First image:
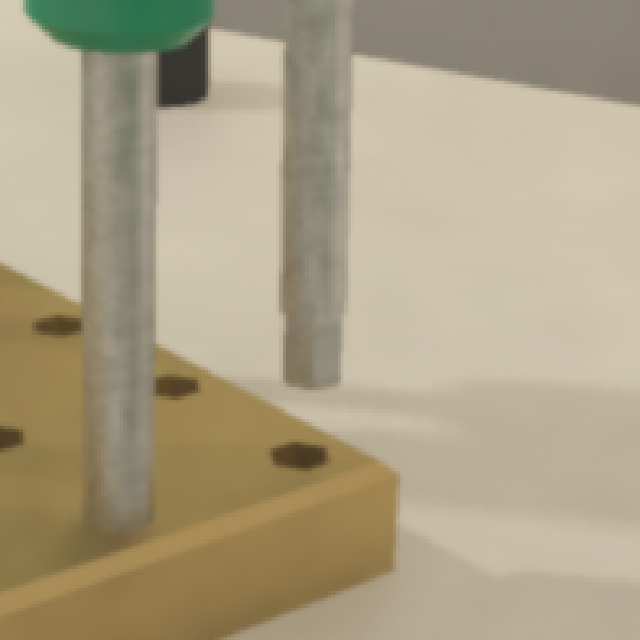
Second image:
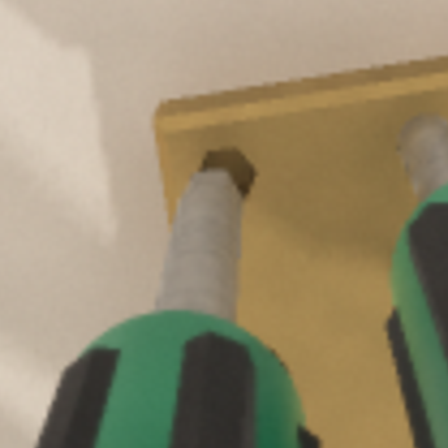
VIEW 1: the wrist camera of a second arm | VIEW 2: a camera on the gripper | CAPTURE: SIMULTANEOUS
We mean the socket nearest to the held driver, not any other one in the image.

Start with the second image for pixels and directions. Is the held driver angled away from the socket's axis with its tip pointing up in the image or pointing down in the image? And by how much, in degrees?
1° up
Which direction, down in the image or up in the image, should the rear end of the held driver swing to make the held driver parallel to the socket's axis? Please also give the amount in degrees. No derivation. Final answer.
1° up
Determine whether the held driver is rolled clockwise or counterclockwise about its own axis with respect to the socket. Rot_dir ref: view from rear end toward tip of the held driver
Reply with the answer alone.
clockwise
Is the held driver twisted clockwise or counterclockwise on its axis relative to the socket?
clockwise
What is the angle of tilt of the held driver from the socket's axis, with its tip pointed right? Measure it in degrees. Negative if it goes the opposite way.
0
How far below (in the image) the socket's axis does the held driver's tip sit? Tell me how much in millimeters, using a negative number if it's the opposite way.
0.5
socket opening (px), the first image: (300, 455)
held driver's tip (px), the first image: (311, 379)
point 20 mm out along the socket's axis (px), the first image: (305, 319)
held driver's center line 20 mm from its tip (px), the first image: (314, 239)
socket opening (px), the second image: (226, 176)
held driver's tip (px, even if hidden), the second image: (211, 198)
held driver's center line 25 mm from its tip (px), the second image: (203, 253)
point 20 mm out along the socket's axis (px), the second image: (221, 211)
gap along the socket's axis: 10.7 mm
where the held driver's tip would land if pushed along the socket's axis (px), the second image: (214, 179)
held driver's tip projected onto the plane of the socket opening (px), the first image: (309, 451)
